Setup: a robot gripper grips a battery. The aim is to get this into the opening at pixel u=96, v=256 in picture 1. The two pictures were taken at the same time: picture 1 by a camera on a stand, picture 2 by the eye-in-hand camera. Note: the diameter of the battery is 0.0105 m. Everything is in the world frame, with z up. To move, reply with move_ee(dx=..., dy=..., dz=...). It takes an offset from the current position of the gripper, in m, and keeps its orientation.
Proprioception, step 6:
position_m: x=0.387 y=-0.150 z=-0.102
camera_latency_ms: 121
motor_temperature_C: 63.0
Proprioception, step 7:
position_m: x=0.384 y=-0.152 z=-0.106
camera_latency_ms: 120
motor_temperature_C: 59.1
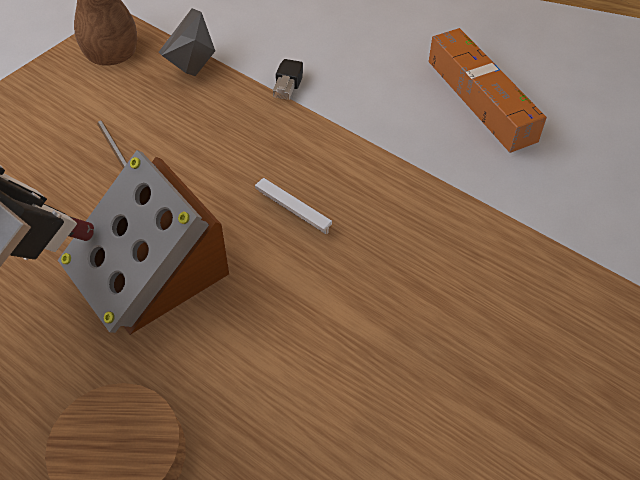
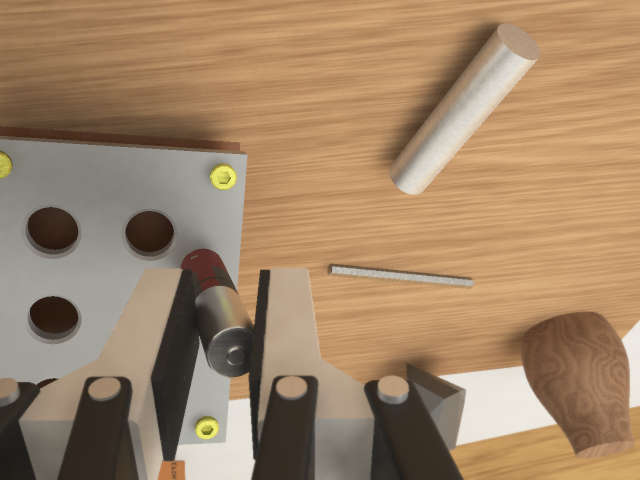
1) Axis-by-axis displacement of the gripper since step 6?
x=-0.003 y=-0.002 z=-0.004
